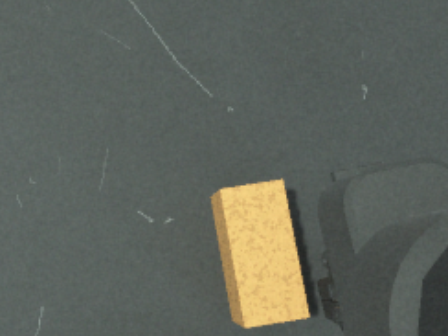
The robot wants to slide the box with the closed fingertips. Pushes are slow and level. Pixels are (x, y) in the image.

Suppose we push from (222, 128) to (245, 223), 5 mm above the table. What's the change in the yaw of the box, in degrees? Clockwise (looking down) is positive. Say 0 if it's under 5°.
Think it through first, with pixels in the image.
In the image, it goes mostly down.
The center of mass is at (256, 253). Projected to the push's height, it's at (251, 253).
The push's line passes through the center of mass.
Pushing down, through the center of mass, slides it with almost no turn.
Answer: 0
